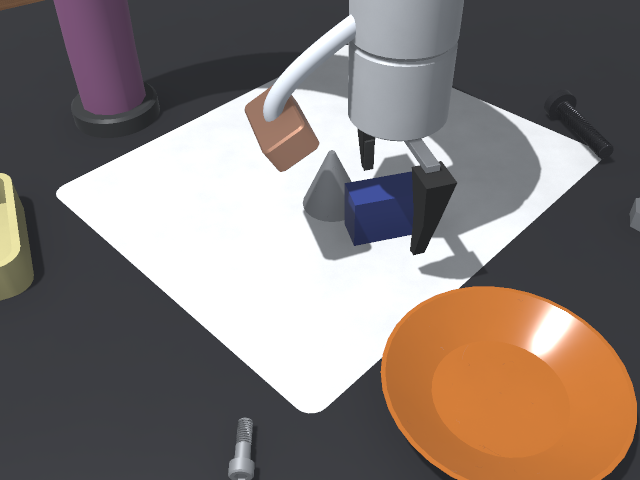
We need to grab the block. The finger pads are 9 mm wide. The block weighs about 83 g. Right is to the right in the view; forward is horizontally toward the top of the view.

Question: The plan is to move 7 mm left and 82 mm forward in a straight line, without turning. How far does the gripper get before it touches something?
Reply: About 42 mm
